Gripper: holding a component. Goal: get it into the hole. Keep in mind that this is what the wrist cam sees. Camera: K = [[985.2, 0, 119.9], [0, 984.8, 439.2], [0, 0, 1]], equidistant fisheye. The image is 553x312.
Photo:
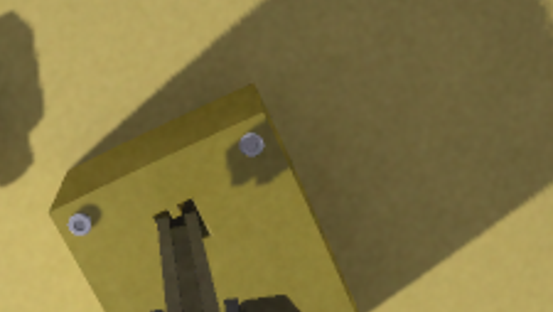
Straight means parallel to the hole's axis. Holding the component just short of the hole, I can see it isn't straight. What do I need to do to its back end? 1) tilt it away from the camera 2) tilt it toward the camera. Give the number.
1

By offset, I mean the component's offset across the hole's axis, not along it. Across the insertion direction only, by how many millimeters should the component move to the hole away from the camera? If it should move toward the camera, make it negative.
+1.0 mm

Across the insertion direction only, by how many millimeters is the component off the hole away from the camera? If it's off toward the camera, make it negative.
-1.0 mm

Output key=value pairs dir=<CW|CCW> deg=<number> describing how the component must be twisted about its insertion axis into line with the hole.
dir=CCW deg=16

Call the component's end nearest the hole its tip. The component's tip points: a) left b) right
a

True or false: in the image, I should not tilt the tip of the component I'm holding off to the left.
True
